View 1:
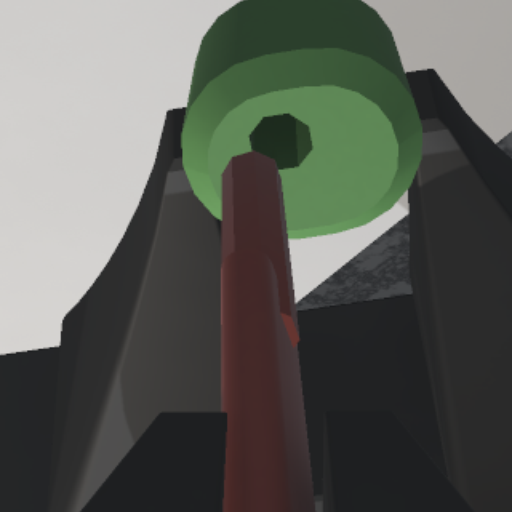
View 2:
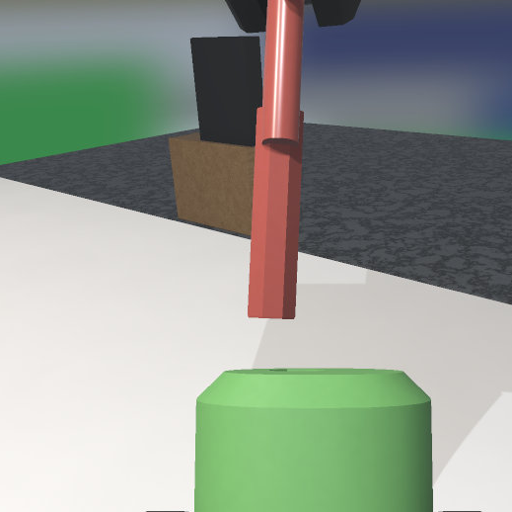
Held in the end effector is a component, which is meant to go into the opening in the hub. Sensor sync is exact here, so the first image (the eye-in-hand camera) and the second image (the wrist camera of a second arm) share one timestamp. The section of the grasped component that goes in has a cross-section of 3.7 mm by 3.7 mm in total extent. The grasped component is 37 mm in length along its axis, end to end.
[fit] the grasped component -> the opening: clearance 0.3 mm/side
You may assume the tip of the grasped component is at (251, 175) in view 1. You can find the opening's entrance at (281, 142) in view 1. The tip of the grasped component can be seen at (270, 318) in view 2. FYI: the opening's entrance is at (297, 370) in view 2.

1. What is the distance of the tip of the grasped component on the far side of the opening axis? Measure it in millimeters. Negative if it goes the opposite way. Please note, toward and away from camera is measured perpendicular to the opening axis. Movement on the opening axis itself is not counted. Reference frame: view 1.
0.5
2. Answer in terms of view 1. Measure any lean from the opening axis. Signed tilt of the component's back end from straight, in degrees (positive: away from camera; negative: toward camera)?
+2.1°
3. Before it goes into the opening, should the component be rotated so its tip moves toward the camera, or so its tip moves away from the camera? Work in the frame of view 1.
It should be rotated so its tip moves away from the camera.
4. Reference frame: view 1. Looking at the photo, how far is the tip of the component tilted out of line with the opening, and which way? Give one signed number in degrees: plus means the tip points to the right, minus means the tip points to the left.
-2.8°
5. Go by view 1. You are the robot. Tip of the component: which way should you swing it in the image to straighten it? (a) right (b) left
a
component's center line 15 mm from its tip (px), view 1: (260, 321)
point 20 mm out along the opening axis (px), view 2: (297, 120)
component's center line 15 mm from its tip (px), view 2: (279, 129)
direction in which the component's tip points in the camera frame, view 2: [-0.04, 1.00, -0.05]
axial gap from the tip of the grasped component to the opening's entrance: 4.0 mm
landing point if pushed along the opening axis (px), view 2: (270, 370)
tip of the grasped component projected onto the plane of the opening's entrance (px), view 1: (252, 148)
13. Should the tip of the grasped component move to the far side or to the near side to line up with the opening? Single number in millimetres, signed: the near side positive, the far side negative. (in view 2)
0.0
